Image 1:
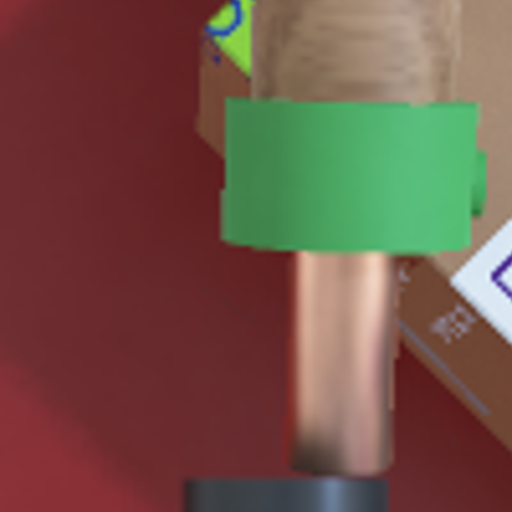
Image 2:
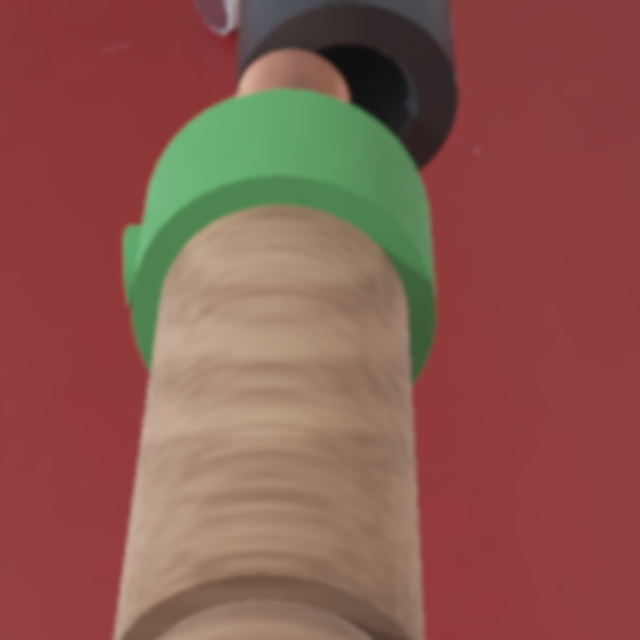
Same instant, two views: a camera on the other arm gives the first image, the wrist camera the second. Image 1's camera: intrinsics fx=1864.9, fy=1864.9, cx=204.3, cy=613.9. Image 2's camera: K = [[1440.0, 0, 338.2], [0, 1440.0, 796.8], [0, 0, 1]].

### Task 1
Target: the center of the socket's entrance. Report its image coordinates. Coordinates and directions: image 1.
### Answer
(285, 479)
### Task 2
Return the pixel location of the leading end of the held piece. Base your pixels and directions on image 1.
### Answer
(337, 465)
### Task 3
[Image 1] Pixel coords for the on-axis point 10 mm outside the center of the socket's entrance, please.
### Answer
(285, 351)
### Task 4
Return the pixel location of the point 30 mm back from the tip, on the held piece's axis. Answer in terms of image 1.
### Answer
(353, 67)
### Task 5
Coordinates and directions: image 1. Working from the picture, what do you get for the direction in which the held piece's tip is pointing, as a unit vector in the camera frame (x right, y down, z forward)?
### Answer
[-0.02, 0.96, 0.29]
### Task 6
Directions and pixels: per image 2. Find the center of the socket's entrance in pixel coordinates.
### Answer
(347, 106)
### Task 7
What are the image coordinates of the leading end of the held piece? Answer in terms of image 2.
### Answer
(293, 105)
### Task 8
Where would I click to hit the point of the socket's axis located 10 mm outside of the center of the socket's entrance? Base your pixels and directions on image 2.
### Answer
(350, 203)
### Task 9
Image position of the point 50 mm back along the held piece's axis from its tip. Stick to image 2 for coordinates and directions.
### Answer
(273, 569)
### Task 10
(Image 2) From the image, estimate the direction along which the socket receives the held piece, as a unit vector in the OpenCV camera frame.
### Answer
[-0.02, -0.90, 0.44]
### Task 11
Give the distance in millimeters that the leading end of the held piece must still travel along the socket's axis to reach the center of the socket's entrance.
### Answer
1 mm
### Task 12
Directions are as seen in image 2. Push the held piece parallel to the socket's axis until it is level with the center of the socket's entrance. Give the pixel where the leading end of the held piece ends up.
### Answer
(293, 95)
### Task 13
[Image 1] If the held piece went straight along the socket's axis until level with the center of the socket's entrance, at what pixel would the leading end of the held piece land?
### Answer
(336, 479)
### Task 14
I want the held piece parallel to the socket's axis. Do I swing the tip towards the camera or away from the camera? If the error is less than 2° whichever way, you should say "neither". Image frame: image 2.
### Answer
Towards
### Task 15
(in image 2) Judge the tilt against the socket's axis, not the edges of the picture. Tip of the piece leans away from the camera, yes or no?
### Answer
Yes
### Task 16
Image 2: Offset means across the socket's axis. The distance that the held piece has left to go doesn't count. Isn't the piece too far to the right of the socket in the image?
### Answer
No
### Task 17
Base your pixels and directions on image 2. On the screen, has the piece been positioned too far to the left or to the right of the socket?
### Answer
It has been positioned too far to the left.
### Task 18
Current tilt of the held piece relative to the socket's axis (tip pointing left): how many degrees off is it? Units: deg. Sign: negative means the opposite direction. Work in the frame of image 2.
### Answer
-1
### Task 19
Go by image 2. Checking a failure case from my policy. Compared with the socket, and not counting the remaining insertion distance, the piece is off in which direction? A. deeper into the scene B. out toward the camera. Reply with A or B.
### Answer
B
